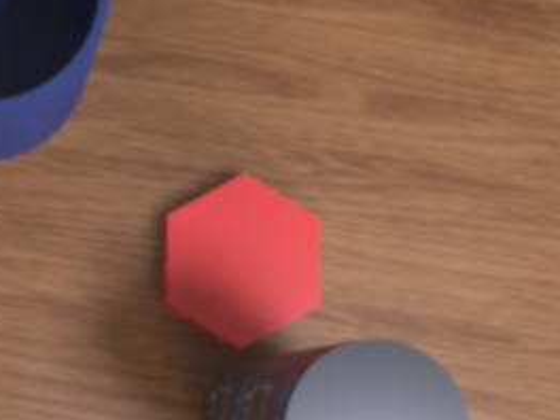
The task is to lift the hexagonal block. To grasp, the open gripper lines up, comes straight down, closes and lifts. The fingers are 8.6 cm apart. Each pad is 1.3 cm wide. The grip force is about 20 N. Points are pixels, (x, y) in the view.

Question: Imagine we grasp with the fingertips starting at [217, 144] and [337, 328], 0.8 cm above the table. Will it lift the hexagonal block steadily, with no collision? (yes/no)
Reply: yes
